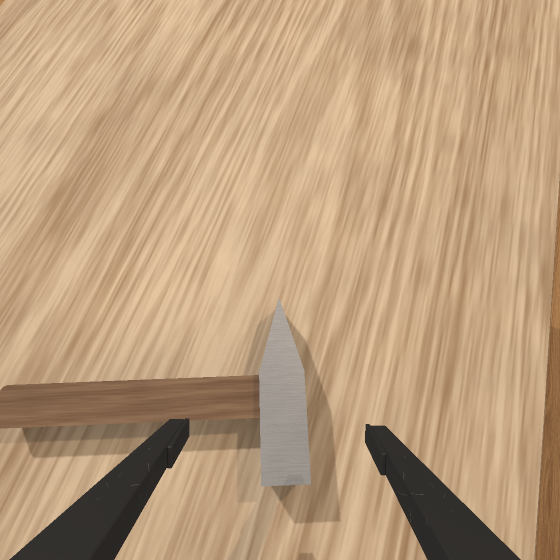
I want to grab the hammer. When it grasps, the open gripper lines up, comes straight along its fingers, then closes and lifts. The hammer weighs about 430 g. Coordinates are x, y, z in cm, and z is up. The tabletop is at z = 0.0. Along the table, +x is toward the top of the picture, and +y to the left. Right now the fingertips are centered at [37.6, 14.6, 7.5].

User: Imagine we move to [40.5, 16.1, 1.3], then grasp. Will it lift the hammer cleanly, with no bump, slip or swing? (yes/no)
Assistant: yes

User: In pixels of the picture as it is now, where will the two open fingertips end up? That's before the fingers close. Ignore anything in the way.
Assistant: [196, 363] and [310, 367]

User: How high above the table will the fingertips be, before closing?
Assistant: 1.3 cm

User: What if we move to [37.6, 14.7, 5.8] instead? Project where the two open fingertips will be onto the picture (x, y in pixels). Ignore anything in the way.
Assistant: [196, 422] and [352, 427]

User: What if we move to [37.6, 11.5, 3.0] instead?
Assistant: [270, 417] and [402, 421]

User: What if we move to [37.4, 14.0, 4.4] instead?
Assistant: [217, 425] and [360, 429]

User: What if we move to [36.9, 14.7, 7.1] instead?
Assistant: [186, 445] and [360, 451]

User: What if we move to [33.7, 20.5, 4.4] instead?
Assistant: [67, 515] and [221, 521]

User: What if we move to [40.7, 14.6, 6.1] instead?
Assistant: [203, 351] and [352, 356]

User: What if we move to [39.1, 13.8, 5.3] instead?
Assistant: [221, 388] and [368, 392]

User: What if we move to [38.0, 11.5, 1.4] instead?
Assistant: [271, 407] and [391, 411]
